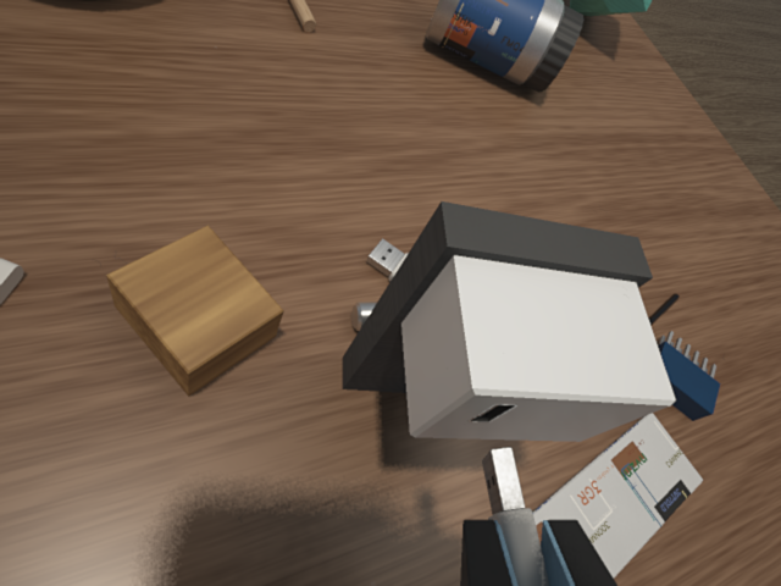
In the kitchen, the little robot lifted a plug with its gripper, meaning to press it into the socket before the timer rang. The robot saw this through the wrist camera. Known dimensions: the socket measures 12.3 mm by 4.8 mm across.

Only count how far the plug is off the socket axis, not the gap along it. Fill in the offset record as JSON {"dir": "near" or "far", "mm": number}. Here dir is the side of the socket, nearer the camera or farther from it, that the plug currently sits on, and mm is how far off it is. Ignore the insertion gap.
{"dir": "far", "mm": 2.9}
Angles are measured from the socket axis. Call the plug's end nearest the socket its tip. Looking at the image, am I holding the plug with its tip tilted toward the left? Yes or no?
Yes
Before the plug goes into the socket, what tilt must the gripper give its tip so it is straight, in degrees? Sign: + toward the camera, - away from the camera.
-2°
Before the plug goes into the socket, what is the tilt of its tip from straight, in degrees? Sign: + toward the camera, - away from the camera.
+2°
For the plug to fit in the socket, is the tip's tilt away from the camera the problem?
No
